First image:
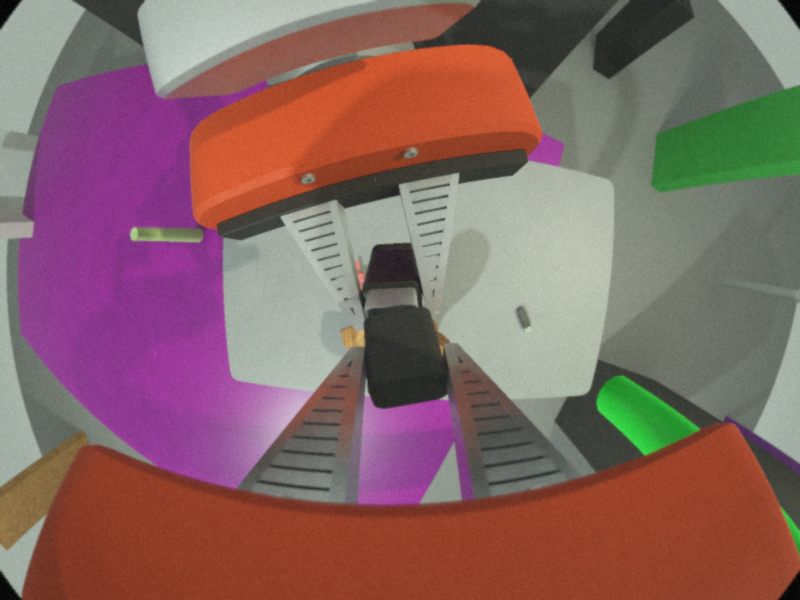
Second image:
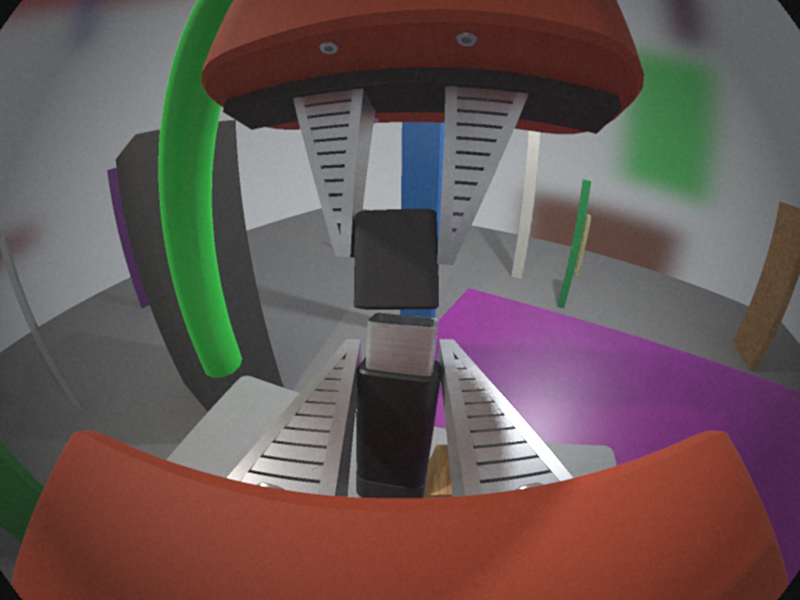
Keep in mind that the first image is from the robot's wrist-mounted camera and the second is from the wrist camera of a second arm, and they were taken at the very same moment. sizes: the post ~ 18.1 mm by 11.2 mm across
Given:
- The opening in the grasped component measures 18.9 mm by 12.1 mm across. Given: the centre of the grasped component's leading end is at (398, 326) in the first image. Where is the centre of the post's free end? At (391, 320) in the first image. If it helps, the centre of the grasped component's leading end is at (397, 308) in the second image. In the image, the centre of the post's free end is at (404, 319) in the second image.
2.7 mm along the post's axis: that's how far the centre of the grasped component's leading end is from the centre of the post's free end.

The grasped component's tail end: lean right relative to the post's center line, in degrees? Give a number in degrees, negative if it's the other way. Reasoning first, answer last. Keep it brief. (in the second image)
Leading end at (397, 308)
20 mm back along its center line: (397, 236)
If it were straight, that would be at (402, 233)
The difference has a component of 5.4 px left
At about 3.7 px/mm, that's 5.4 / 3.7 = 1.5 mm
Its tail end leans asin(1.5 / 20) = 4° that way, so its leading end points right
So: -4
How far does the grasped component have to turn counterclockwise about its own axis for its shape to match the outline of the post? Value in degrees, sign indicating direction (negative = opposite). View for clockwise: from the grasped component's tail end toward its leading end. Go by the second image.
-5
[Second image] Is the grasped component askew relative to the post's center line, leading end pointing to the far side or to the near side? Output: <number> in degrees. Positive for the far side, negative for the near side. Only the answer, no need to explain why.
-15
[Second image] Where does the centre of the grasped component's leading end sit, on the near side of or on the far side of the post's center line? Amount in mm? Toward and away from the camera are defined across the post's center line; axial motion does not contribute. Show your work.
The second image: leading end at (397, 308), post at (404, 319)
The first image: leading end at (398, 326), post at (391, 320)
Let g be the gap along the axis, d the offset away from the second image's camera, and s the offset to the right in the second image
s ≈ -2.1 mm
In the second image it looks 2.9 mm out along the axis: 0.97 g + 0.24 d = 2.9
In the first image it looks 2.1 mm out along the axis: 0.53 g + 0.82 d + 0.2 s = 2.1
Solving: g = 2.7 mm, d = 1.4 mm
So: 1.4 mm to the far side
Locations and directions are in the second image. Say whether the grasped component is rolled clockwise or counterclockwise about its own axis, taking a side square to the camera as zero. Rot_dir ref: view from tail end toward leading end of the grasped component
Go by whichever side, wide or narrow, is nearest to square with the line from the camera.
clockwise
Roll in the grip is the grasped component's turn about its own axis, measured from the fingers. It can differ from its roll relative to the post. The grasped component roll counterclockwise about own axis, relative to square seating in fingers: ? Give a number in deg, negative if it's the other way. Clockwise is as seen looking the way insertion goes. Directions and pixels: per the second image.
+6
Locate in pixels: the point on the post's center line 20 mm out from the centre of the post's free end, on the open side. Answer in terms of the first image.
(390, 357)
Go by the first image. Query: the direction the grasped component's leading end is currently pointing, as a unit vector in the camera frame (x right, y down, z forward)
[-0.12, -0.66, 0.74]
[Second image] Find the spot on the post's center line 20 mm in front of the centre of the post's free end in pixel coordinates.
(409, 244)
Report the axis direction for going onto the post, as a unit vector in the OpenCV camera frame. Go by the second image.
[-0.07, 0.98, 0.18]
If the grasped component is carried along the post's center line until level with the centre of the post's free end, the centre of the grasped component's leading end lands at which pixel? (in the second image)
(396, 318)
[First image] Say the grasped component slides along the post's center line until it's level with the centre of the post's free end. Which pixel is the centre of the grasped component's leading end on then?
(398, 322)
